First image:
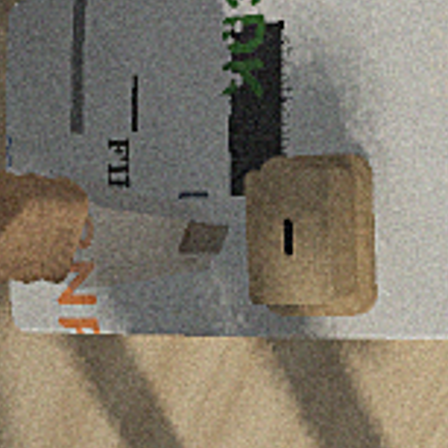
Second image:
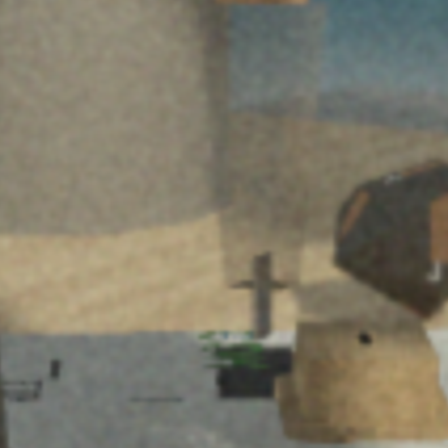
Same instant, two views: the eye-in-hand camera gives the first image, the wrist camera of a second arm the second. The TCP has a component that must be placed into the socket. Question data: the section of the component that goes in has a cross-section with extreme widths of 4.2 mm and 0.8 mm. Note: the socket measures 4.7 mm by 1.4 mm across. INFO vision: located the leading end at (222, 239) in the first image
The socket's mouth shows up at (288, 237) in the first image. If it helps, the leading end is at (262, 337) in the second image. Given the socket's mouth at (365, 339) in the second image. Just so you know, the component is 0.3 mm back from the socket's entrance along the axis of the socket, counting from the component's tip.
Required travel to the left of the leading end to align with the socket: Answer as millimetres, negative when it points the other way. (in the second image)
-10.3

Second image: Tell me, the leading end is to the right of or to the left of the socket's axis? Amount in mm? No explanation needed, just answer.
left, 10.3 mm

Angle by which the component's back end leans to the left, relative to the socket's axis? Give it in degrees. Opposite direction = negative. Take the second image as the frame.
0

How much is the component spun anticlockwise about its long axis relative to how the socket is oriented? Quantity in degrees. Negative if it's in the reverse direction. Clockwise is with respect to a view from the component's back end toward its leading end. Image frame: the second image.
-26

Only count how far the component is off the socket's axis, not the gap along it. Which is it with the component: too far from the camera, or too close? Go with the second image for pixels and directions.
Too close to the camera, 0.9 mm.

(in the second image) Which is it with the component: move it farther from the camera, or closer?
Move it farther from the camera, 0.9 mm.

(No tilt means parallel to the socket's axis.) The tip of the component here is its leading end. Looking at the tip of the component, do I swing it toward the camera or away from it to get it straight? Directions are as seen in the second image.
Away

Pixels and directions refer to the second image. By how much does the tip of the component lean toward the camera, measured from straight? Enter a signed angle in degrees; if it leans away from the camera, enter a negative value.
4°
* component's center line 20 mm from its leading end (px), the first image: (126, 233)
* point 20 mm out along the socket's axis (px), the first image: (195, 244)
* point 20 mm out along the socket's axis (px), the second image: (369, 136)
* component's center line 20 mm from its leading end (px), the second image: (262, 131)
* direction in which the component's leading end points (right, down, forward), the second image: [-0.01, 0.93, 0.36]
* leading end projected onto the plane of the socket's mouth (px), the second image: (262, 340)
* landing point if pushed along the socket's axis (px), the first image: (223, 238)
